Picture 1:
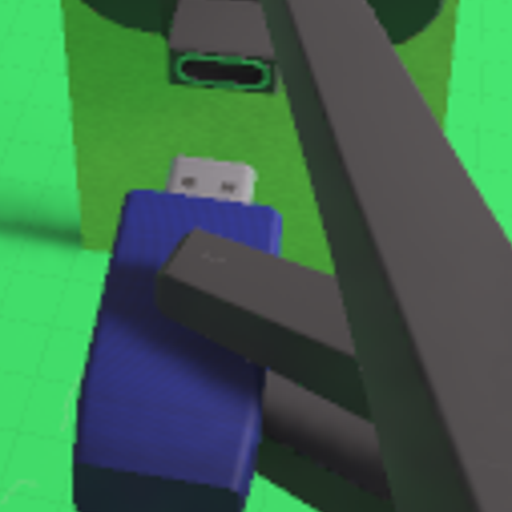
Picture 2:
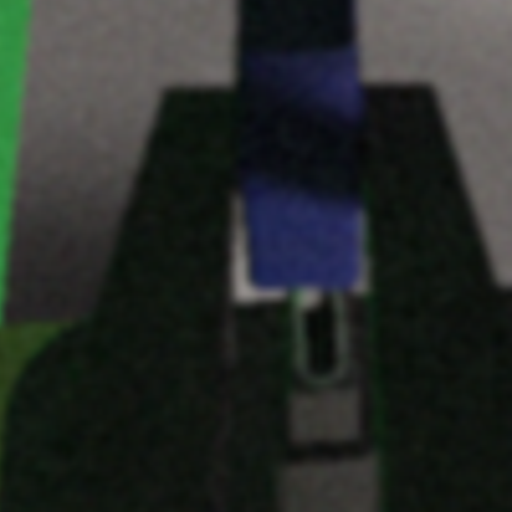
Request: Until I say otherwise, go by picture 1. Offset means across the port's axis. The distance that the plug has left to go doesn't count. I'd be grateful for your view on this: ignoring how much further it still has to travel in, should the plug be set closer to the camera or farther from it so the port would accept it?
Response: closer
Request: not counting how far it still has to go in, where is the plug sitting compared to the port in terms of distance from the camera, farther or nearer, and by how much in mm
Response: farther, 1.2 mm
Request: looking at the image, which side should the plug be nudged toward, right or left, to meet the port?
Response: left
